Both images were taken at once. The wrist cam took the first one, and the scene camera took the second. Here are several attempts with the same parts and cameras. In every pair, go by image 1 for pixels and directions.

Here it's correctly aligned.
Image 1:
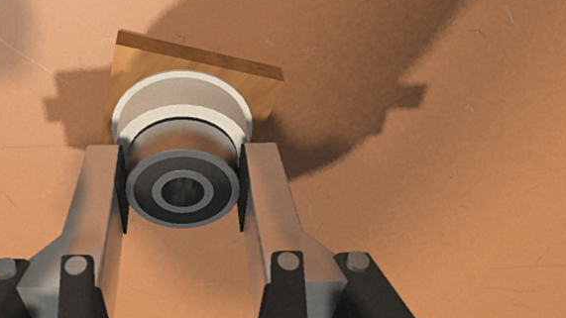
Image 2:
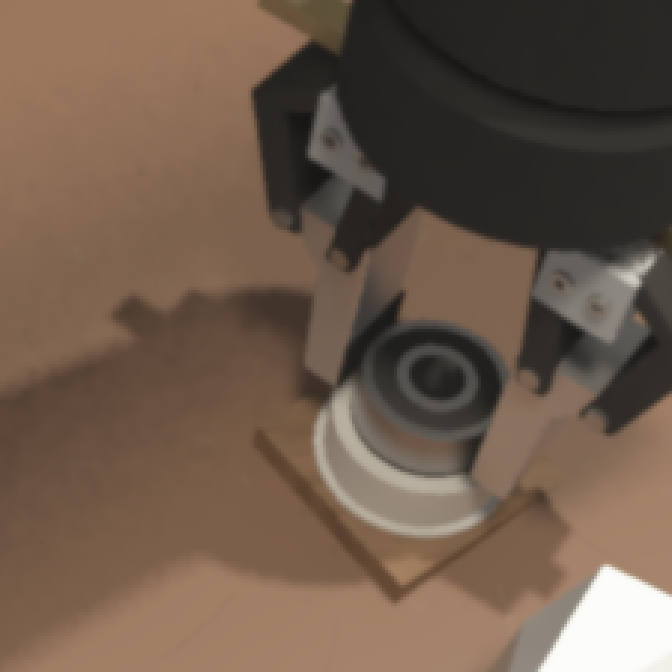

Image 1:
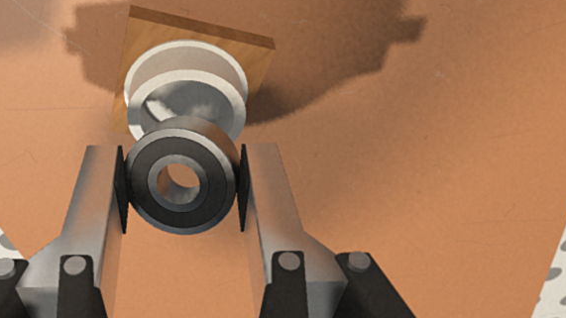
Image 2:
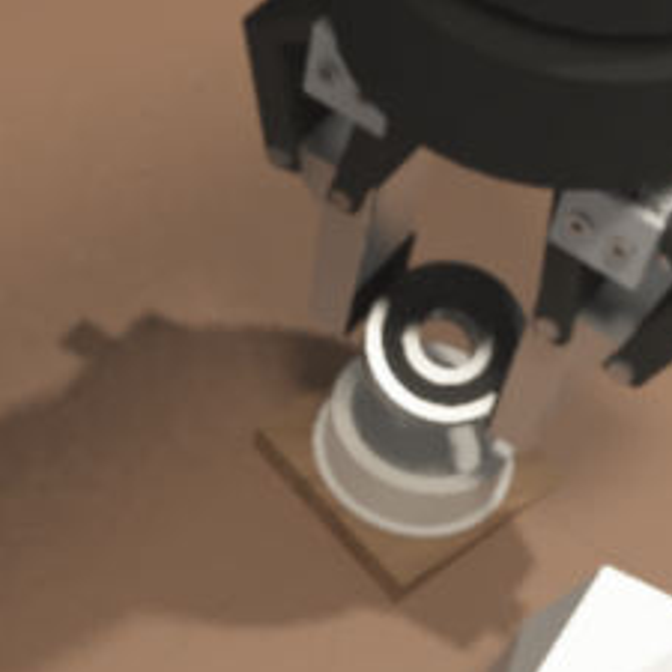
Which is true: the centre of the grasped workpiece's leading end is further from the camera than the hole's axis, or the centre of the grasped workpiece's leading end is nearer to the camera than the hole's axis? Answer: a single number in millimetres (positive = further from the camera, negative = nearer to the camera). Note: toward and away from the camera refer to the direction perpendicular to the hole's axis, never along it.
-4.3

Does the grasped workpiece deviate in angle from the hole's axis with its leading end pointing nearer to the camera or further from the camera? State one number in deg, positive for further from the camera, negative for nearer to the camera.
26

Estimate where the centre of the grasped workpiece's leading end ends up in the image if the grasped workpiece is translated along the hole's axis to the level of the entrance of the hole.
(186, 109)

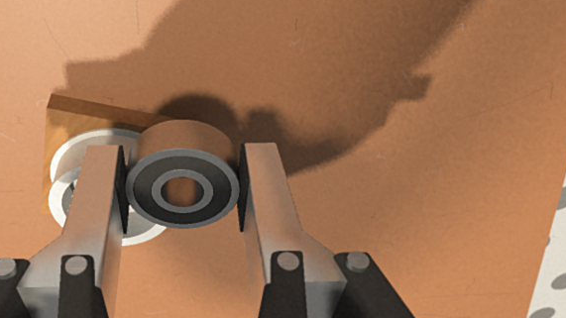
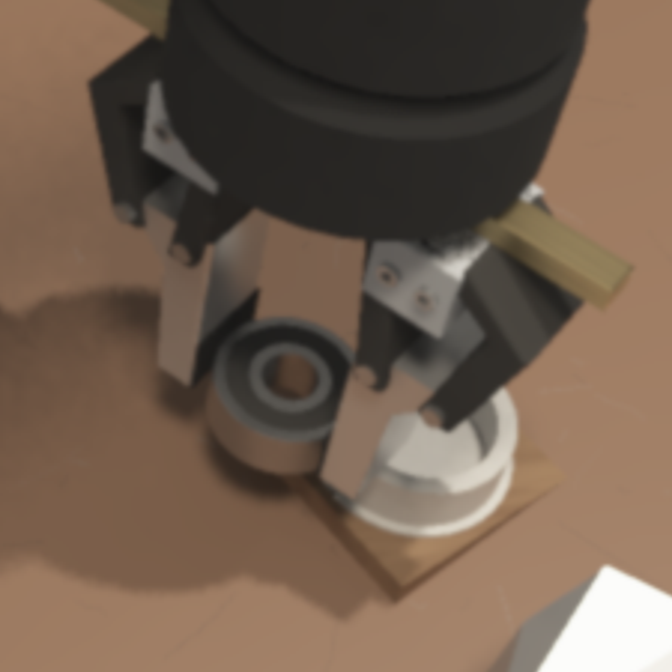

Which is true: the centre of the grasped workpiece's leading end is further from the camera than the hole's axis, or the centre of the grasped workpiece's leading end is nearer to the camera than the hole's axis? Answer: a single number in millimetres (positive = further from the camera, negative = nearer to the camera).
-24.2

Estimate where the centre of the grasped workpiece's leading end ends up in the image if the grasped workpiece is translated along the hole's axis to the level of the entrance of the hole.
(183, 160)

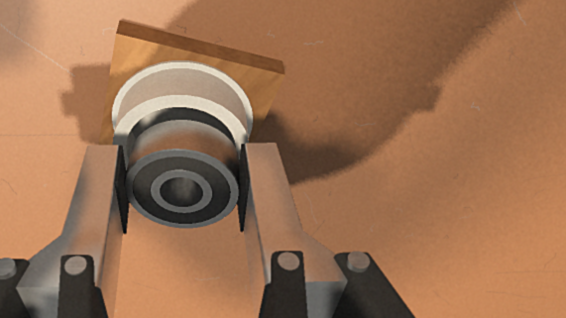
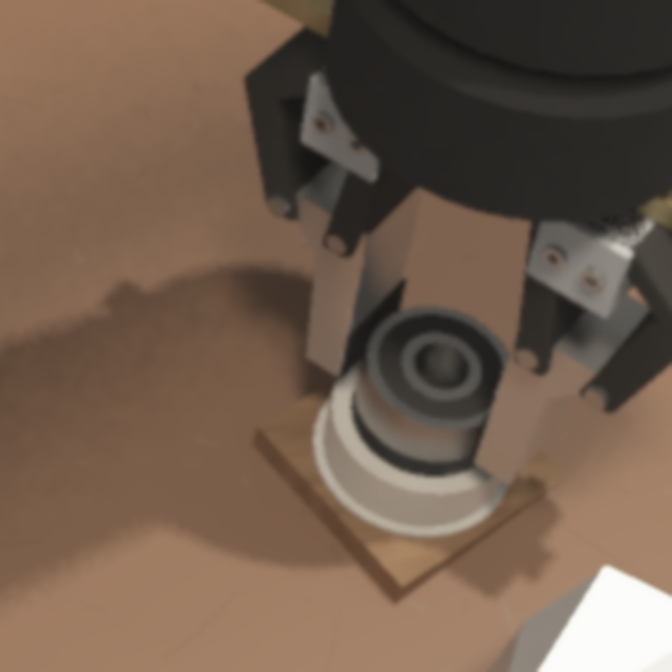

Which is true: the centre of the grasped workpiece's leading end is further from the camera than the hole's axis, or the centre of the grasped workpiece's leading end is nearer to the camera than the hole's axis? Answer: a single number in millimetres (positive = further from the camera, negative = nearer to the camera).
1.8

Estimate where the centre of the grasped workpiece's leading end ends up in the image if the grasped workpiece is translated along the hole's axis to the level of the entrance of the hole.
(185, 155)

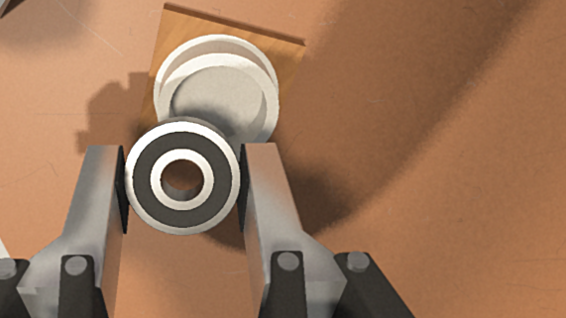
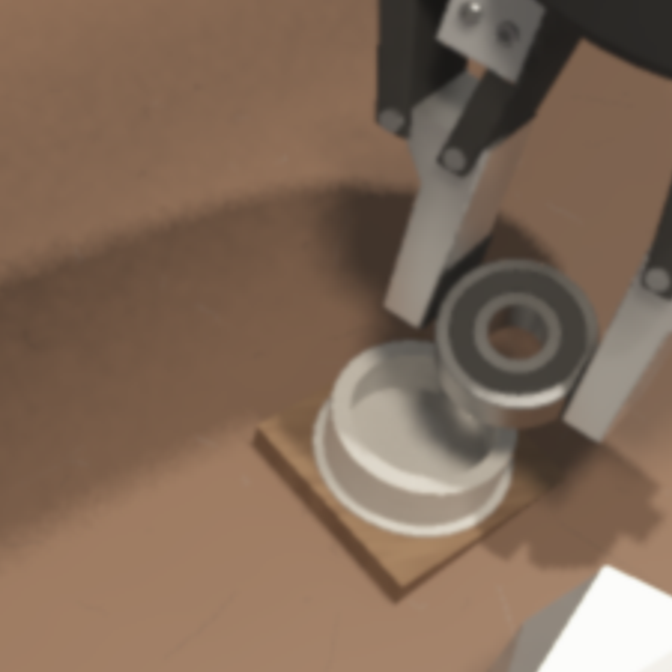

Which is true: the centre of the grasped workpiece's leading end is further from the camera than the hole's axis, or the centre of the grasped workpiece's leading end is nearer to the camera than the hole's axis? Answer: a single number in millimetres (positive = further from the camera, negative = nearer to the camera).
6.8

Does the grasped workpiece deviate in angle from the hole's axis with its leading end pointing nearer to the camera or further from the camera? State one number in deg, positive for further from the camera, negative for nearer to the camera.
19

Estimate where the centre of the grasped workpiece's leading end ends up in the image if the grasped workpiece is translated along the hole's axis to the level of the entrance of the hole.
(183, 132)
